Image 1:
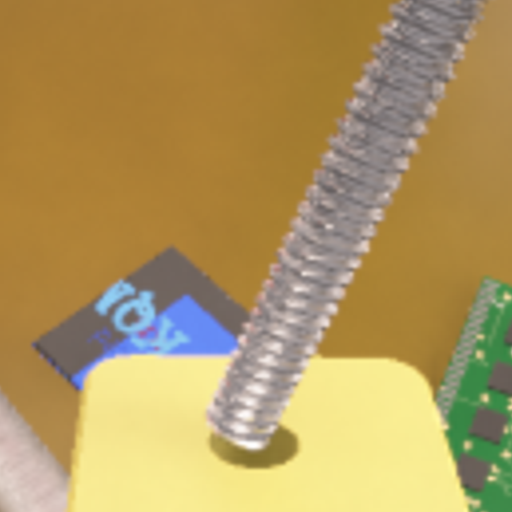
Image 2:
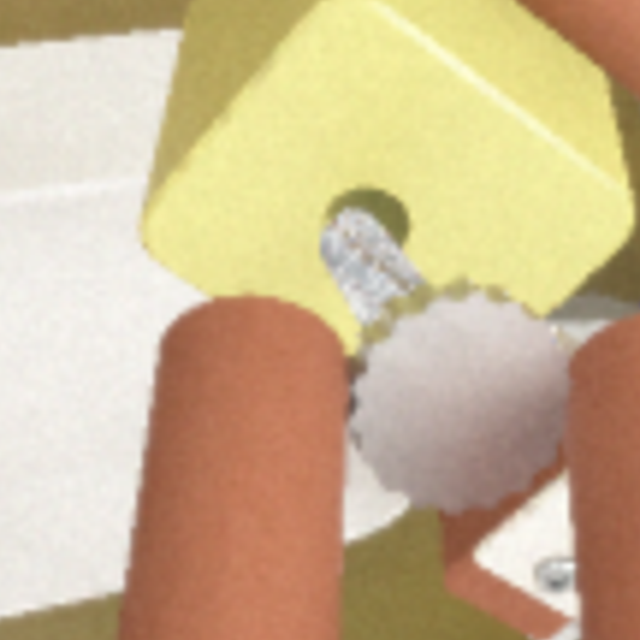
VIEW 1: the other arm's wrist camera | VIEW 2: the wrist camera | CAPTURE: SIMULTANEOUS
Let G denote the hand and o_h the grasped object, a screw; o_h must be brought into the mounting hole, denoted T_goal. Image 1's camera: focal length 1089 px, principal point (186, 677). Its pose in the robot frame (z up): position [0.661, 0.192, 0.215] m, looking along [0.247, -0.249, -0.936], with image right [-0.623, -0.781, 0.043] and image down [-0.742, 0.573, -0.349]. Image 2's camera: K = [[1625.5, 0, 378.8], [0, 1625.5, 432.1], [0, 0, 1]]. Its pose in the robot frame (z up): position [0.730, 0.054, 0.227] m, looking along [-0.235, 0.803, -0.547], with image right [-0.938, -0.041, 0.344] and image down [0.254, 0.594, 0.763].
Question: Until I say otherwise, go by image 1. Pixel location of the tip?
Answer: (235, 429)
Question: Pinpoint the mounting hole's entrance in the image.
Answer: (254, 443)
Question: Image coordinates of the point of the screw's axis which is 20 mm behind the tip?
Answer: (348, 194)
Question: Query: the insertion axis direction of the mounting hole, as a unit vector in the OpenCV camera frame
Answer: [-0.01, 0.72, 0.70]
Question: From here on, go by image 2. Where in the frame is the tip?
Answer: (352, 243)
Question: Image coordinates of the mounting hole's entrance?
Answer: (366, 226)
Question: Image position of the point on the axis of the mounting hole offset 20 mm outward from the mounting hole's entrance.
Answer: (362, 368)
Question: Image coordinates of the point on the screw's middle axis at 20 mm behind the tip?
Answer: (399, 311)
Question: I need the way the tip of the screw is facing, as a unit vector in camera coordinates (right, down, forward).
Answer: [-0.19, -0.36, 0.92]
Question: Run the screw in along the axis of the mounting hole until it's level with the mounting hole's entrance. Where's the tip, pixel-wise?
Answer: (352, 236)
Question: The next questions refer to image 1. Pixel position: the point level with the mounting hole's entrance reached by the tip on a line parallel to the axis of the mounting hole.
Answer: (235, 441)
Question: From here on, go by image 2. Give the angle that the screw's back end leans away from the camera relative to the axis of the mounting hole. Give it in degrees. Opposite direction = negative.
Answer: -18
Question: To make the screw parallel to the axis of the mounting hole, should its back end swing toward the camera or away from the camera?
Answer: Away
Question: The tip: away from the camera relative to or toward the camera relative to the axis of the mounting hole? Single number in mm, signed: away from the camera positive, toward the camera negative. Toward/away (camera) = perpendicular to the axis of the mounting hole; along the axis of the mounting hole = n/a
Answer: +1.1
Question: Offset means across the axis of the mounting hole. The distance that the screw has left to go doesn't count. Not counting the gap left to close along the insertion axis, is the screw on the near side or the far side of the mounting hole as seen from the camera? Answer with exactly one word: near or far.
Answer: far
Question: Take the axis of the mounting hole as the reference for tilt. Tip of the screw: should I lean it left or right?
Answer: Right.
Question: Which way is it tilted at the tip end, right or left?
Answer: left
